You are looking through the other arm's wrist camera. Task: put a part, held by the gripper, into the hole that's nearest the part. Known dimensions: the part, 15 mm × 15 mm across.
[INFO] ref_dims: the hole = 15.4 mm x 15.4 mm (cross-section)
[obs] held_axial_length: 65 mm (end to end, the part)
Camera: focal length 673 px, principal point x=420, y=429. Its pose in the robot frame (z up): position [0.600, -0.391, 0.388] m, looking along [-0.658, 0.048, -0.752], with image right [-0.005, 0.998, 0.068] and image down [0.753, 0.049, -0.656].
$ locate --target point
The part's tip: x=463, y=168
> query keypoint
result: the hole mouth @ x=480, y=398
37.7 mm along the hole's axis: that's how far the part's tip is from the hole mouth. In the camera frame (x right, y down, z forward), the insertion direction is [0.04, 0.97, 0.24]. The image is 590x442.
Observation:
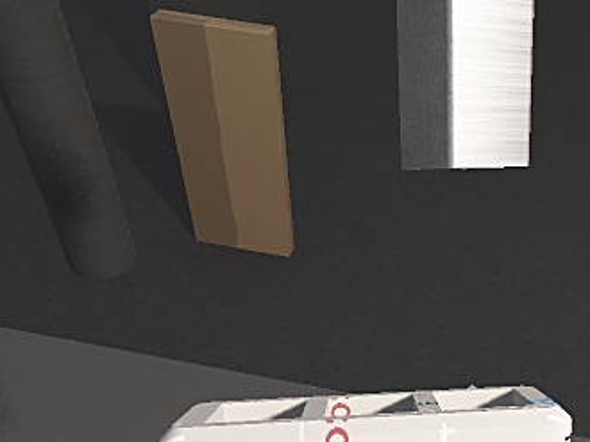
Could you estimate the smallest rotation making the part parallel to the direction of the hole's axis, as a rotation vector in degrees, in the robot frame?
[1, -7, 0]

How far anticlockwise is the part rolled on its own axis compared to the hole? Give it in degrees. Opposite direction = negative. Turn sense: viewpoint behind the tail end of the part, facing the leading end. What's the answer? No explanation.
26

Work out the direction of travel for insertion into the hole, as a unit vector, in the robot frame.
[0.57, 0.10, -0.82]

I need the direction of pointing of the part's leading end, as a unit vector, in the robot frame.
[0.47, 0.09, -0.88]

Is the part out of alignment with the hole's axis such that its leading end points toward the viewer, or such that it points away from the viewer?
away

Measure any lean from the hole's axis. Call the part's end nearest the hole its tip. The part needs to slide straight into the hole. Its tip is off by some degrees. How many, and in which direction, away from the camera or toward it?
6 degrees, away from the camera.

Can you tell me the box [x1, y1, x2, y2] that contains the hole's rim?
[432, 388, 534, 410]

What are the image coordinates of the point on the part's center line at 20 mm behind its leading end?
x=463, y=22

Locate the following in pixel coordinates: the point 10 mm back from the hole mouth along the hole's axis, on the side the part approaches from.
x=479, y=341

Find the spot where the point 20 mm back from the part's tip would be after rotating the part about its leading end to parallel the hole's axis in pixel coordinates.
x=461, y=26

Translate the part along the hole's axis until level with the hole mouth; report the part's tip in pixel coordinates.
x=468, y=402

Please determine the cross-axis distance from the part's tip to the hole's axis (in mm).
3.5 mm
